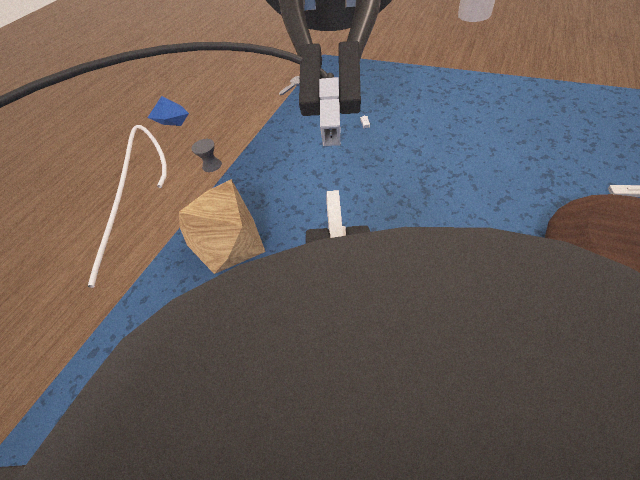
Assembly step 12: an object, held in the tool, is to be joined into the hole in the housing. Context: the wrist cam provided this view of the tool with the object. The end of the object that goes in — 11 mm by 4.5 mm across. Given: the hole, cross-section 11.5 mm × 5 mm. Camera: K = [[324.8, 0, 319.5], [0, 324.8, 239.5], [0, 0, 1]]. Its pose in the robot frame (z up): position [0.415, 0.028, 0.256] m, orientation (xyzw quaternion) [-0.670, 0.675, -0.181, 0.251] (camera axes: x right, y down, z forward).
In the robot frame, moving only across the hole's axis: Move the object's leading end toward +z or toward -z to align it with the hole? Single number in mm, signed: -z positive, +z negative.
0.2
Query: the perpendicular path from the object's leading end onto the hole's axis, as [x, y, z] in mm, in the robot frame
[0.1, 0.0, -0.2]
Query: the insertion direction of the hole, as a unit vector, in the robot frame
[0.94, 0.00, 0.35]
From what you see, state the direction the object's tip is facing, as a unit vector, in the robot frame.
[0.95, 0.06, 0.31]
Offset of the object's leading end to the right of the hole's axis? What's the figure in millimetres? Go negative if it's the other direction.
0.0
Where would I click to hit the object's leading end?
[332, 196]
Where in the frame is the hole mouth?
[330, 136]
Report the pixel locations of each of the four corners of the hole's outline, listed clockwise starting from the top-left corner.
[323, 129], [336, 128], [337, 144], [325, 144]
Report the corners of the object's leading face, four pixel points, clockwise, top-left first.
[326, 190], [338, 190], [337, 202], [326, 203]
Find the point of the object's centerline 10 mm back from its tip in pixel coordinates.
[334, 220]
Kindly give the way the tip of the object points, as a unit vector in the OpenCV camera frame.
[-0.07, -0.95, 0.31]
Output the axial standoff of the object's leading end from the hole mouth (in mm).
26.5
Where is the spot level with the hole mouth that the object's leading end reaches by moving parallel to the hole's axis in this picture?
[331, 136]
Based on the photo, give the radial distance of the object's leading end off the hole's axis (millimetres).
0.2
